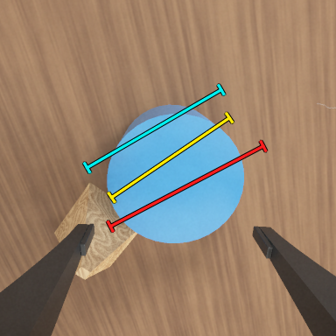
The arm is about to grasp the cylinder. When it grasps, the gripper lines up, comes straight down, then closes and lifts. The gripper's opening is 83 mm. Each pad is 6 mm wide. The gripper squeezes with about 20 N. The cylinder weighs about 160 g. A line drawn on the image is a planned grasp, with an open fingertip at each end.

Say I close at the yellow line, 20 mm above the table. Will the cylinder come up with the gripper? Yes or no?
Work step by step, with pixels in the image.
Open fingertips: [111, 197] and [229, 117]
Way in: clear.
The fingers overlap it by 31 mm from their tips.
Width at the pads: 65 mm
Once gripped, the pads press on it about 5° from head-on.
Weight: about 160 g
Center of mass: [172, 168], 5 mm horizontally from the middle of where it's gripped
The pads can hold that.
Answer: Yes
